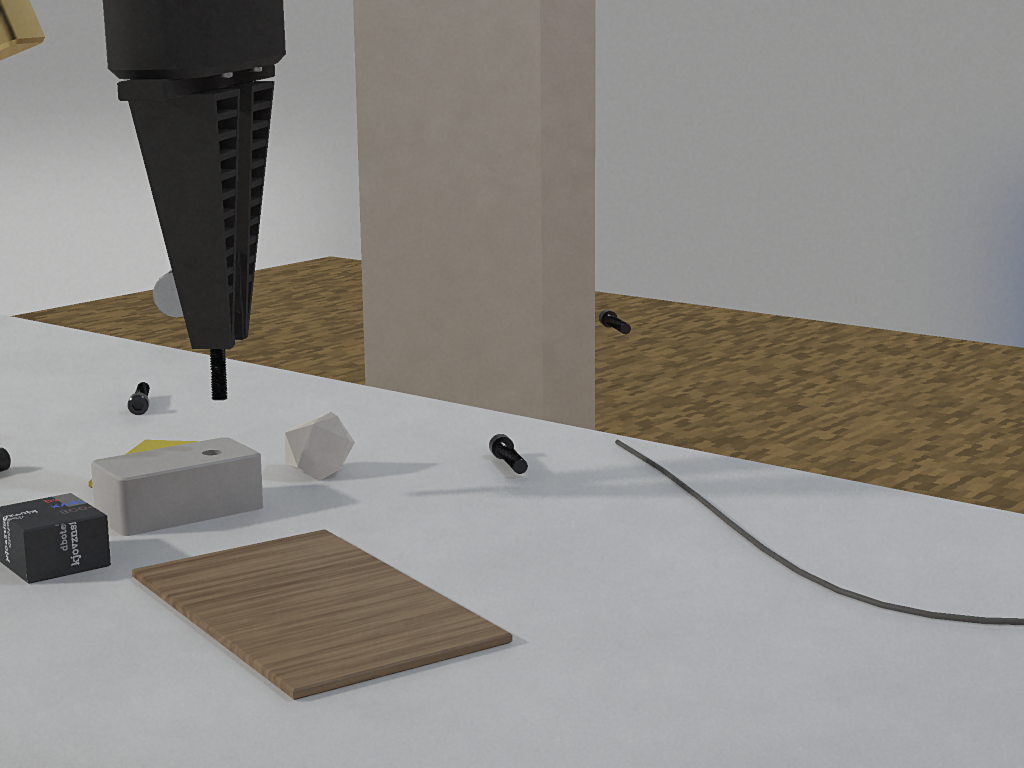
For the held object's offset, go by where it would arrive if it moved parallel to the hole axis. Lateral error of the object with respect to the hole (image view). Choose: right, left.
Right
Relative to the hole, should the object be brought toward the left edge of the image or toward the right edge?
It should be brought toward the left edge.
